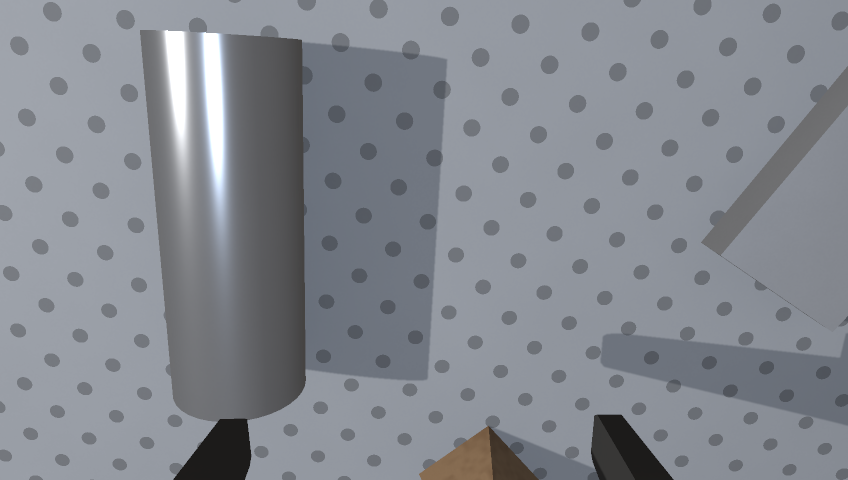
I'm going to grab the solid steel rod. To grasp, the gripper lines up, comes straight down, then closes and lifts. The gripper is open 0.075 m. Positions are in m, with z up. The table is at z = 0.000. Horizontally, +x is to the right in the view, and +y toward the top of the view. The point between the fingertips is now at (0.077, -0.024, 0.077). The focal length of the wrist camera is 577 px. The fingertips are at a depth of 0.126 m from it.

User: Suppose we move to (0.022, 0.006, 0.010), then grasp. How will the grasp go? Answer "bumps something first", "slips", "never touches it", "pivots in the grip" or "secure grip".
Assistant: secure grip

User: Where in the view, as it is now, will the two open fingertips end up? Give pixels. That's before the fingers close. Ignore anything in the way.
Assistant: (121, 223) and (362, 221)
